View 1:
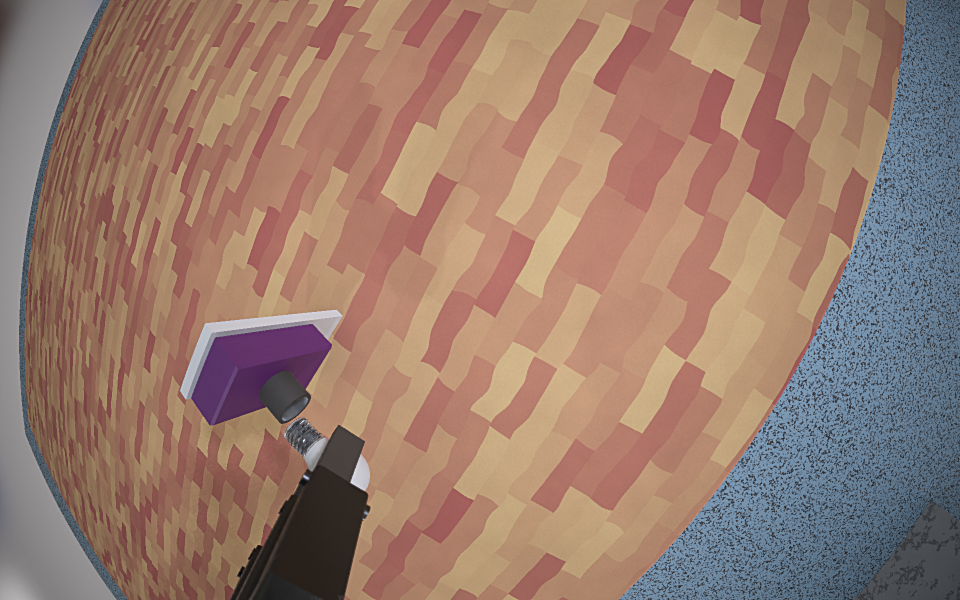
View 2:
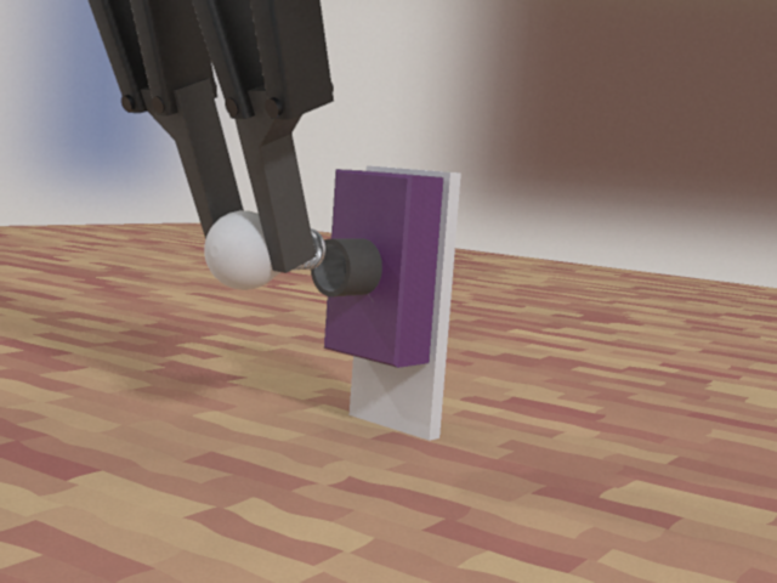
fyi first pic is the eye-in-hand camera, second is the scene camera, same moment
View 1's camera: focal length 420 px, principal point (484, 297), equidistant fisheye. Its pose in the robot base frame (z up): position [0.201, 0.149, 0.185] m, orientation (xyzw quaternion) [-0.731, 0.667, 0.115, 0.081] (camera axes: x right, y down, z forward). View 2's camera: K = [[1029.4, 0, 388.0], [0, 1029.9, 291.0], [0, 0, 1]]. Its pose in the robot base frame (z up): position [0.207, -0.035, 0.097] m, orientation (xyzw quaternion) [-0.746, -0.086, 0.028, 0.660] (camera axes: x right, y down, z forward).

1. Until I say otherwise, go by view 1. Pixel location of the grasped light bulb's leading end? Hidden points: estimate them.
(294, 427)
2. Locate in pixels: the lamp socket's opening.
(295, 409)
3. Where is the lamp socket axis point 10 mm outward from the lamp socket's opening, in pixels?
(311, 427)
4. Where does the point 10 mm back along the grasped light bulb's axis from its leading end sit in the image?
(312, 445)
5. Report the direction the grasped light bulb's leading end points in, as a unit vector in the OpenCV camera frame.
[-0.78, -0.59, 0.20]
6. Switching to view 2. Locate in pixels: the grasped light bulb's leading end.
(311, 248)
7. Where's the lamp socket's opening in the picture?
(329, 267)
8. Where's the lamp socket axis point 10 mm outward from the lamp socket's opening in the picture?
(304, 268)
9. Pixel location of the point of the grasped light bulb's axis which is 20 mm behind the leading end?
(259, 250)
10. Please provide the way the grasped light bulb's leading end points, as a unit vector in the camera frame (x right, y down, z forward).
[0.65, -0.05, 0.76]
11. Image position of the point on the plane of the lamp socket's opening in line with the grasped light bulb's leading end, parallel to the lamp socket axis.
(327, 248)
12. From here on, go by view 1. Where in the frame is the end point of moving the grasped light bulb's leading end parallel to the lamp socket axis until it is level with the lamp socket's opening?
(284, 415)
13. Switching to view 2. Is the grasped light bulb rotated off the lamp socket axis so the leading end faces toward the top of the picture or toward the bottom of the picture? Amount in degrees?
Up, 0.5°
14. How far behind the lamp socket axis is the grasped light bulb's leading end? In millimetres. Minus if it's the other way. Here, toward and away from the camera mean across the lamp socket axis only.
0.9
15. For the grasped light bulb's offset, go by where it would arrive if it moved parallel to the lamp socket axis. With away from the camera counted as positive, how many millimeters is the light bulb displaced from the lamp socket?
0.9 mm
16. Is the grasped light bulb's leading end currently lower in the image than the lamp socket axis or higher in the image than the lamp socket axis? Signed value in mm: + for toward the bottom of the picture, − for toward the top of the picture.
-5.7
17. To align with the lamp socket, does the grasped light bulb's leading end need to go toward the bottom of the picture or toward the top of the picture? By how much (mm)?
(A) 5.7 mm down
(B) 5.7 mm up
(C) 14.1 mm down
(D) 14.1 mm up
A
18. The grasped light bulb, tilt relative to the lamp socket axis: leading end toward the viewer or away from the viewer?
Away
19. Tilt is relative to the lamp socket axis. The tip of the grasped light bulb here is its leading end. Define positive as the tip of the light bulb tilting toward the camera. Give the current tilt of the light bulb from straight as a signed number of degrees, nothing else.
-3.0
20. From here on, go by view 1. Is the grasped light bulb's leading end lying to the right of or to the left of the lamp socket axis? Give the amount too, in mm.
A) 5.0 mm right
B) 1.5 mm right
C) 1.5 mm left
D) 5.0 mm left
D
